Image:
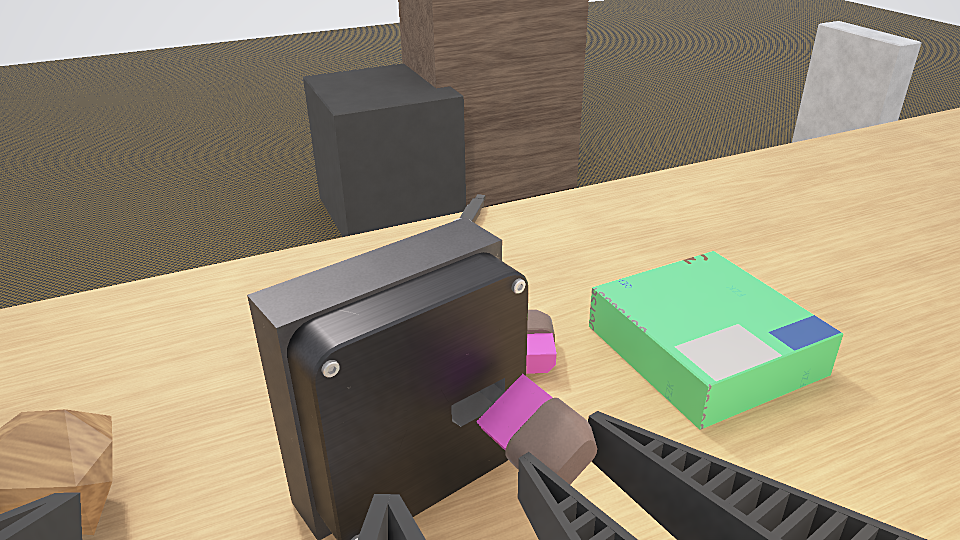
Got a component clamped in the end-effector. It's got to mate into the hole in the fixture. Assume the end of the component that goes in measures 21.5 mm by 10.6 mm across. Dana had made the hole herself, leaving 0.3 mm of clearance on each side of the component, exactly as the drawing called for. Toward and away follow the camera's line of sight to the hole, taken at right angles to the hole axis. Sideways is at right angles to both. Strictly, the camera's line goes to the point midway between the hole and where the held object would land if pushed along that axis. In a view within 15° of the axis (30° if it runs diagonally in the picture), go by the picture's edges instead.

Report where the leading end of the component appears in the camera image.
(505, 404)
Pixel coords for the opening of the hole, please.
(479, 404)
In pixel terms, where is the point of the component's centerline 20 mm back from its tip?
(546, 439)
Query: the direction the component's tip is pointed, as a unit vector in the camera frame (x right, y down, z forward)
[-0.61, -0.41, 0.68]
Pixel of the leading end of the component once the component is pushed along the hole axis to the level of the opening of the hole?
(490, 392)
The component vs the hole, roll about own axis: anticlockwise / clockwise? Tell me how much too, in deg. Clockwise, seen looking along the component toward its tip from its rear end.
27.5 deg anticlockwise
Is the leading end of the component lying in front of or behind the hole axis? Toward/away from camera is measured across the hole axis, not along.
Behind
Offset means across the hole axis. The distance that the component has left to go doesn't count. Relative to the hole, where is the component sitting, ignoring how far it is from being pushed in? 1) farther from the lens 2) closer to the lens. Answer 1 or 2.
1
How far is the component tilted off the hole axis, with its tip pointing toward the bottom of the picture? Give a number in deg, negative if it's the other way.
0.0
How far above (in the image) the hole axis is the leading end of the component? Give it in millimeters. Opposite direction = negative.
5.4
